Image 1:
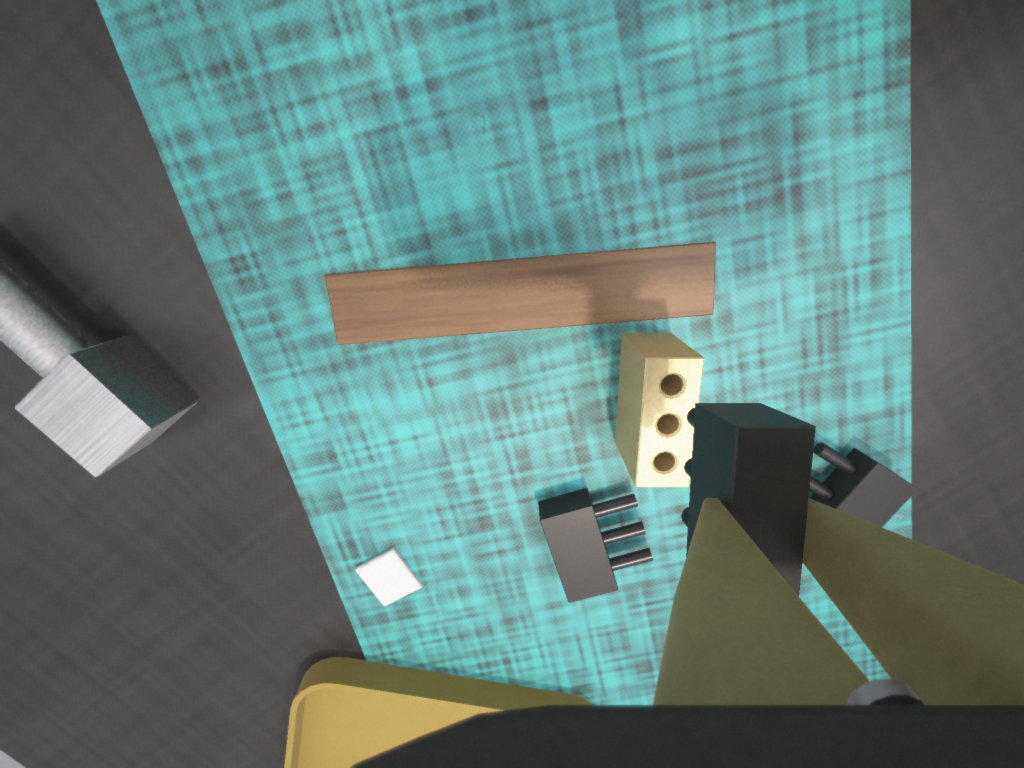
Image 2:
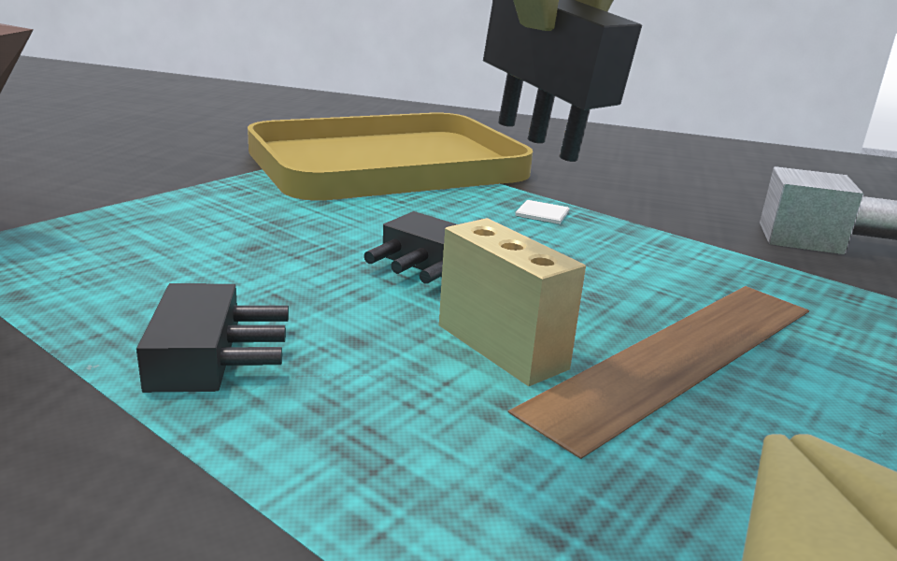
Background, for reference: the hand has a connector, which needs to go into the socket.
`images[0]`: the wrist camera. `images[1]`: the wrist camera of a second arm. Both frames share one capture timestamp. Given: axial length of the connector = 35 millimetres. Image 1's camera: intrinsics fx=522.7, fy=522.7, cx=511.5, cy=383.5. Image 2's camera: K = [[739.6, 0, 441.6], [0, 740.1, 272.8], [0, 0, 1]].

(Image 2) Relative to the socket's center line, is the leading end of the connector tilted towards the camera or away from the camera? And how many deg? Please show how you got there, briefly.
If it were straight, the connector would be seen about 76° from end-on
It's seen about 70° from end-on
Its tail end leans 76 - 70 = 6° towards the camera, so its leading end points away from the camera
So: 6° away

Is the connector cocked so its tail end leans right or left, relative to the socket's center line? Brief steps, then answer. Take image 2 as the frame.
Leading end at x=536, y=140
30 mm back along its center line: x=561, y=23
If it were straight, that would be at x=549, y=19
The difference has a component of 11.5 px right
At about 4.14 px/mm, that's 11.5 / 4.14 = 2.8 mm
Its tail end leans asin(2.8 / 30) = 5° that way, so its leading end points left
So: right
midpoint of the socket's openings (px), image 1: x=668, y=425
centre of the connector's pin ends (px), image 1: x=693, y=467
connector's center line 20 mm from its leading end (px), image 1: x=730, y=500
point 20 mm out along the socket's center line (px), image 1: x=691, y=455
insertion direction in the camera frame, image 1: [0.00, -0.31, 0.95]
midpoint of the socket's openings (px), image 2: x=512, y=244
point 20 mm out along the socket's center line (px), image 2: x=519, y=175
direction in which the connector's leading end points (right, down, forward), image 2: [-0.13, 0.84, 0.52]
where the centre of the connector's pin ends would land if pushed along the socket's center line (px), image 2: x=524, y=245
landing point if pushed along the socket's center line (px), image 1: x=659, y=419

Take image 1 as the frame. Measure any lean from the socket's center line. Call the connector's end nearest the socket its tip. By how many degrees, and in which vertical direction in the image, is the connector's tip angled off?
8° down

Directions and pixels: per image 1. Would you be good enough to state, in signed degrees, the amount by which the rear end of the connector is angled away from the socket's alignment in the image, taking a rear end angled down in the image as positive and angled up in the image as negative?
-8°
